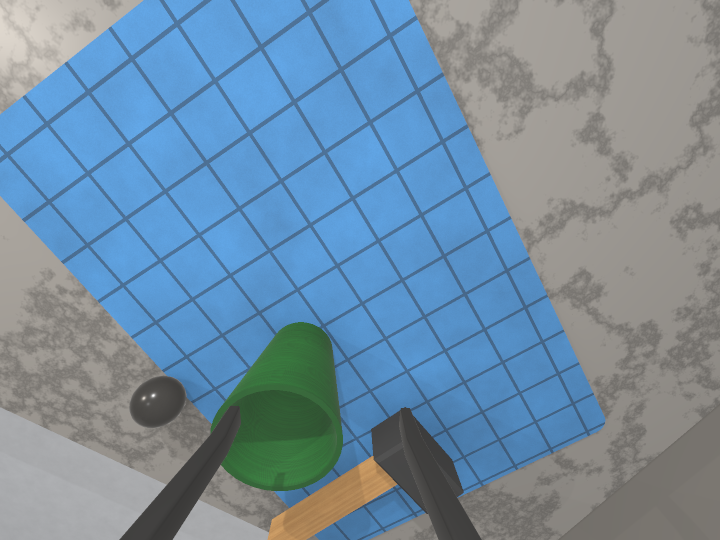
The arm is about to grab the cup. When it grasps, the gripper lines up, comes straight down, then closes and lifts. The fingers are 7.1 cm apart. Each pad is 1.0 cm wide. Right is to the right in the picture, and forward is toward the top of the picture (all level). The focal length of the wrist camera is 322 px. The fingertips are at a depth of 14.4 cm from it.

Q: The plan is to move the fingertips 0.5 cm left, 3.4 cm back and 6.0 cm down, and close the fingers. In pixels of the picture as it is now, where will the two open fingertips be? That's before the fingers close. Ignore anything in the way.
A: [267, 393] and [376, 394]

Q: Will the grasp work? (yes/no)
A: yes

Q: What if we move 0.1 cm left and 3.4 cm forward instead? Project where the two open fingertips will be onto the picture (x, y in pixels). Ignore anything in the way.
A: [229, 346] and [400, 350]
